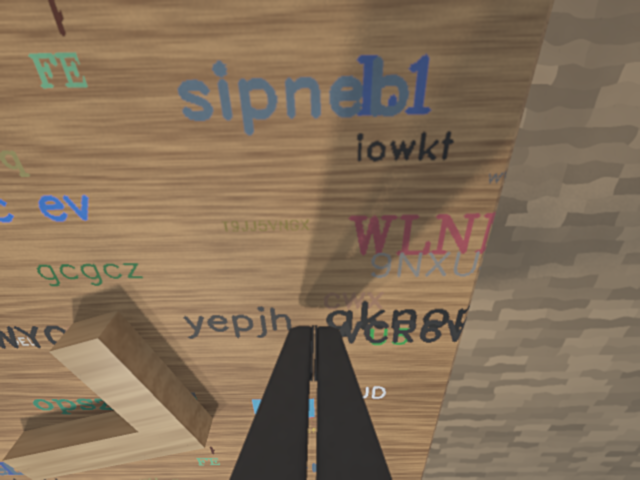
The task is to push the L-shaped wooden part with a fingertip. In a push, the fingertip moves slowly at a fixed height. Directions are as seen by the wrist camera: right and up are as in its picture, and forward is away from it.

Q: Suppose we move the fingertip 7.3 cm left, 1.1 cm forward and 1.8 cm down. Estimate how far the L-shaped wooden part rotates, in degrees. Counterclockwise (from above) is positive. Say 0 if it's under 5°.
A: 14

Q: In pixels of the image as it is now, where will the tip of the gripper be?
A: (122, 368)

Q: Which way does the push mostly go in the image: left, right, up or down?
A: left

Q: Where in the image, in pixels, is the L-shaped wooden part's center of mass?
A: (115, 418)
